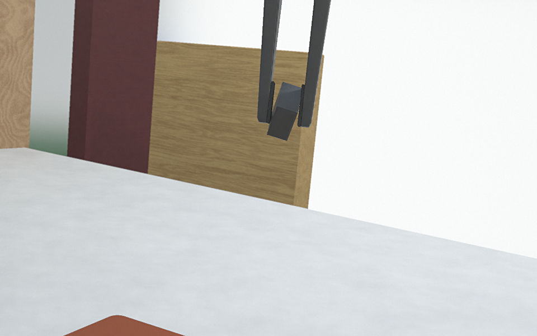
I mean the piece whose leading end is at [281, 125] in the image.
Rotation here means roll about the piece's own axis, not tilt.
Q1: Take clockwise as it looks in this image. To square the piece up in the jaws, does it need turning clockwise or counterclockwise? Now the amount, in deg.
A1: Counterclockwise, 14 degrees

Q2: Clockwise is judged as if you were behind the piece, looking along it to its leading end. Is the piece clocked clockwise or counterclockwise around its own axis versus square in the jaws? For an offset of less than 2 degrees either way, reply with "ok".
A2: Counterclockwise

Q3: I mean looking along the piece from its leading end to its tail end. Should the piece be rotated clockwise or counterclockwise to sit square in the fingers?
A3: Counterclockwise

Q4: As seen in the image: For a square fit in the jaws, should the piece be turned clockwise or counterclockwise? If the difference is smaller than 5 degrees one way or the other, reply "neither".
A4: Counterclockwise

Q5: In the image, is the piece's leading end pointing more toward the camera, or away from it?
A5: Toward
